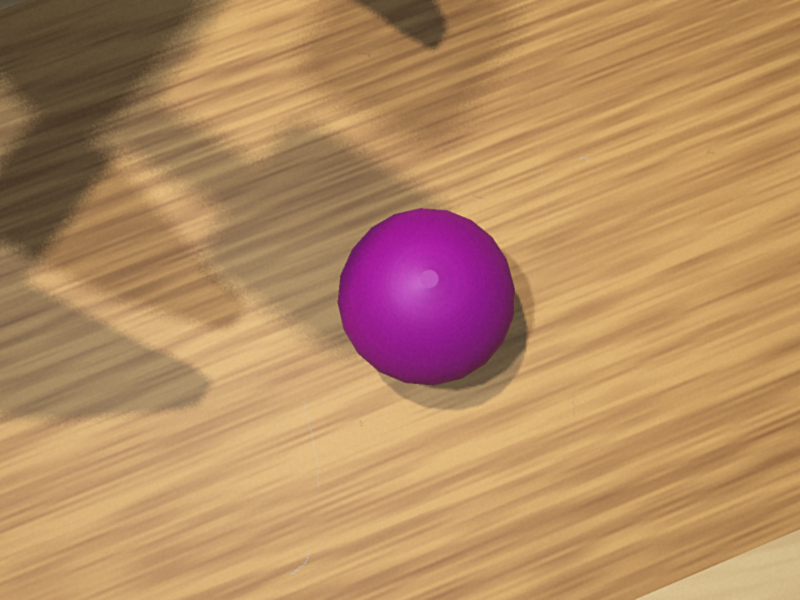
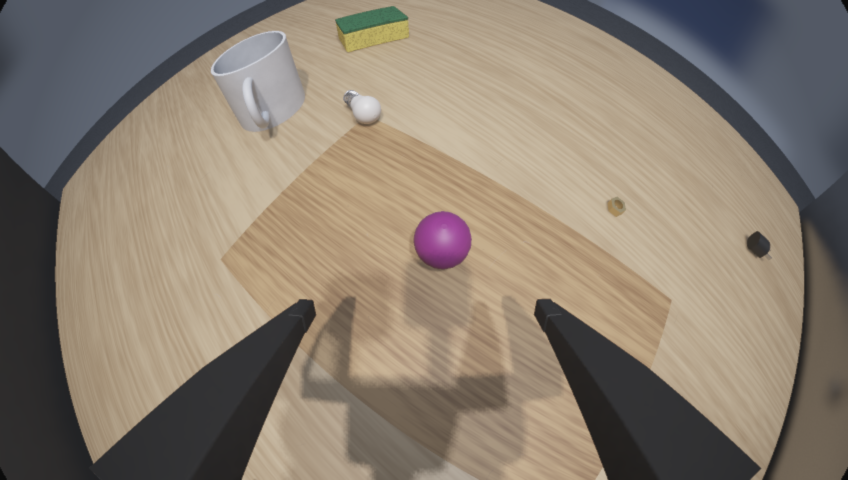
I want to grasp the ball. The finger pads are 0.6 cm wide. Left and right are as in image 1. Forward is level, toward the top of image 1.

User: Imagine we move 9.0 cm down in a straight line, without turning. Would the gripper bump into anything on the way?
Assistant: Yes
